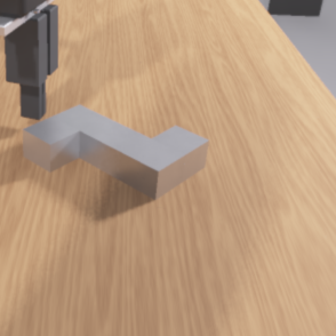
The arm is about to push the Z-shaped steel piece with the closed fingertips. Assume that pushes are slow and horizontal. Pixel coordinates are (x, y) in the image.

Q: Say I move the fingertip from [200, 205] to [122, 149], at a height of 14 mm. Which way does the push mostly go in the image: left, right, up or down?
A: left

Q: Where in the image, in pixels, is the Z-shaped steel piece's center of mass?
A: [114, 148]

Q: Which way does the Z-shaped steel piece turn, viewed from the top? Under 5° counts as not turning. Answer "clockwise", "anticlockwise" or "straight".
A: straight
